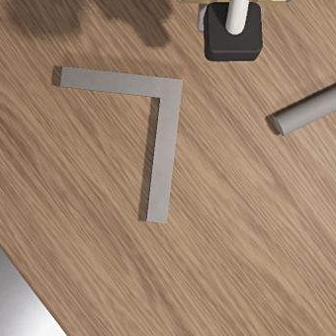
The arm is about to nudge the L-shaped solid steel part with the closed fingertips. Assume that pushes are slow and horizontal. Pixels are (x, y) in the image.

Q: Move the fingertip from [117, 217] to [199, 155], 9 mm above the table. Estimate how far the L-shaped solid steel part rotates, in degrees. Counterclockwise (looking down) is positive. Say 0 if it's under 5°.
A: 37

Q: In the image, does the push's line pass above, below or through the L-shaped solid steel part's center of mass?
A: Below it

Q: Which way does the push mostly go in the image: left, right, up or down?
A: right
